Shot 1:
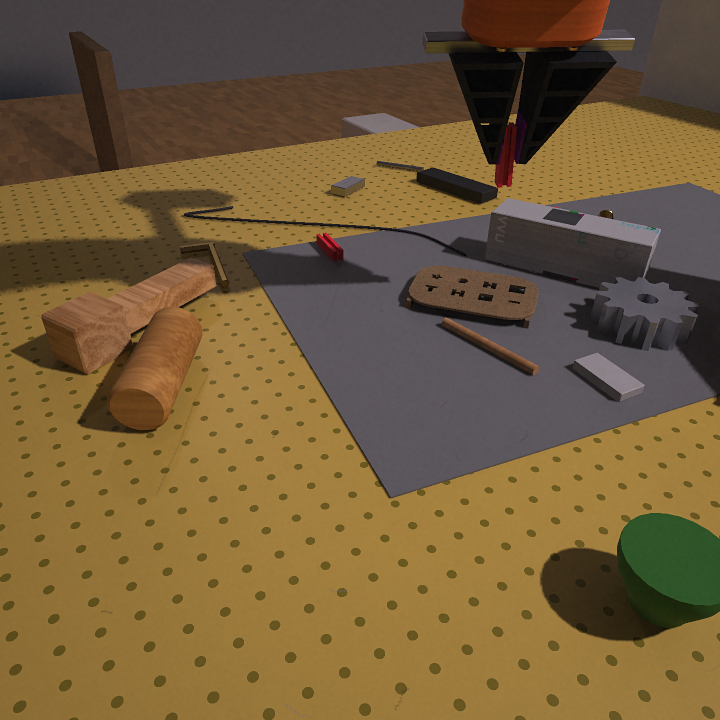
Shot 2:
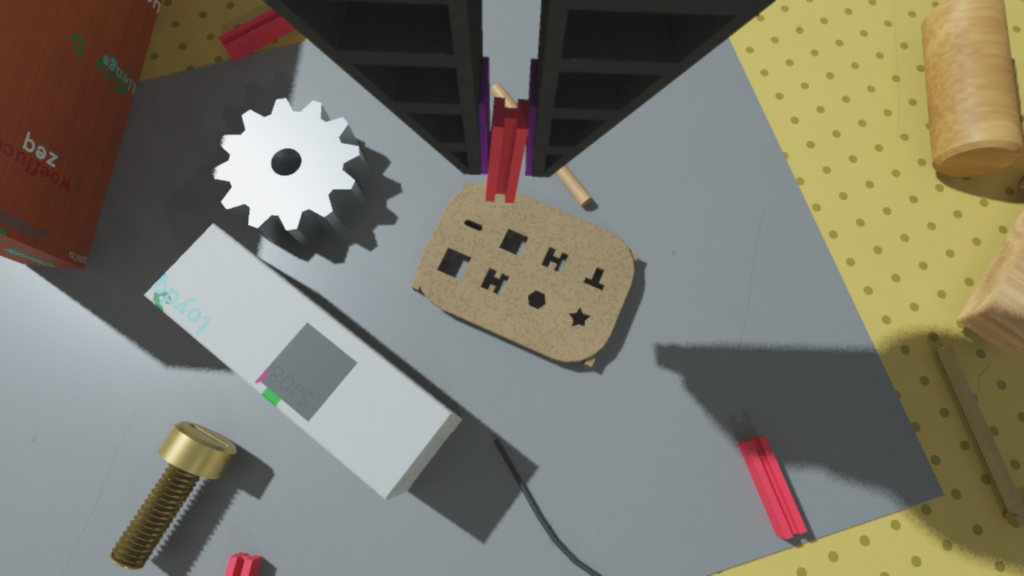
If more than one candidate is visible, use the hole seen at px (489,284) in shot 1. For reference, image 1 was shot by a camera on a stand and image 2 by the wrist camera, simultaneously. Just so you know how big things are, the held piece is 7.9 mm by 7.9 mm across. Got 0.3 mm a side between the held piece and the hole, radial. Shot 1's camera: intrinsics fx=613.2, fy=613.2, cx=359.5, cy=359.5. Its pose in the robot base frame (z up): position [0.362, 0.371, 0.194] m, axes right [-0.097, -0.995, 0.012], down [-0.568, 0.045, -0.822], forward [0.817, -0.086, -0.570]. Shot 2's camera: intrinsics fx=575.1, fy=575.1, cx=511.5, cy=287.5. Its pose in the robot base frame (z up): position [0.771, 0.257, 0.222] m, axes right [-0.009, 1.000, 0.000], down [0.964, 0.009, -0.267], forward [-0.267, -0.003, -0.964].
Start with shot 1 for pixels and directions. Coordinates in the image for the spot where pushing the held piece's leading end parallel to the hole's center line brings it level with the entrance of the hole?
(487, 289)

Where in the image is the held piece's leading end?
(502, 184)

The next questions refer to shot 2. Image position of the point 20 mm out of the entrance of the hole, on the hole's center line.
(493, 265)

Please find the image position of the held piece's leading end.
(500, 189)

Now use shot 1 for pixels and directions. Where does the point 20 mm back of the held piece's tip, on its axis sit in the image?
(505, 150)

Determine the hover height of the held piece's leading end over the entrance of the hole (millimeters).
68.9

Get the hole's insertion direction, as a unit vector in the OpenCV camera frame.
[-0.01, 0.82, 0.57]

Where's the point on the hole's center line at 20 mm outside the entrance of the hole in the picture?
(493, 256)

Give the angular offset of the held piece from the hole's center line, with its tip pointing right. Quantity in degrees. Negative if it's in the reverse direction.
3.5

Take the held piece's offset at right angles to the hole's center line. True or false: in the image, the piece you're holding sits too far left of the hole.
True

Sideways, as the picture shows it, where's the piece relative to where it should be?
Too far left

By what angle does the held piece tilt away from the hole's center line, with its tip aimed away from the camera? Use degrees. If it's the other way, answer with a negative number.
6.0

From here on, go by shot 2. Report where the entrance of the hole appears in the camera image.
(495, 281)

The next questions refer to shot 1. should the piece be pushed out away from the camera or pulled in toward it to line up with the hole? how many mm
pushed out away from the camera, 7.2 mm

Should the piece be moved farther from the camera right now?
Yes

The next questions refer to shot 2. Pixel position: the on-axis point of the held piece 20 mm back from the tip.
(506, 148)

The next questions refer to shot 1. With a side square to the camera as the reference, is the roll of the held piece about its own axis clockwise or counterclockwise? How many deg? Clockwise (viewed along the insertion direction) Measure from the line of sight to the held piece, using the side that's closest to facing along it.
Can't tell exactly from this view: somewhere between 7.0° counterclockwise and 41.0° counterclockwise. I'd look again from closer, or from another side.

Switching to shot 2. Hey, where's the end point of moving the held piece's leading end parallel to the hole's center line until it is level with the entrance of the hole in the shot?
(503, 265)

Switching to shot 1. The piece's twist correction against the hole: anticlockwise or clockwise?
The twist correction is clockwise.

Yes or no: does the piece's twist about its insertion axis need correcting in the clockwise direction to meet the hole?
Yes

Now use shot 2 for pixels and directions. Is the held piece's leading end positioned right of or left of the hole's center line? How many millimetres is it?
3.8 mm right

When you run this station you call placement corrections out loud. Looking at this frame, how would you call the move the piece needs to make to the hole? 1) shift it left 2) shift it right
1

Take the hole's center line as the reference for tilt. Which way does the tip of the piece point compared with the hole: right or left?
Left

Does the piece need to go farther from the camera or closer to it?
Closer to the camera, by 6.2 mm.

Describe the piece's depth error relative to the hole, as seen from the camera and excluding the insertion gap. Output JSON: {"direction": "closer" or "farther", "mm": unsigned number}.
{"direction": "farther", "mm": 6.2}
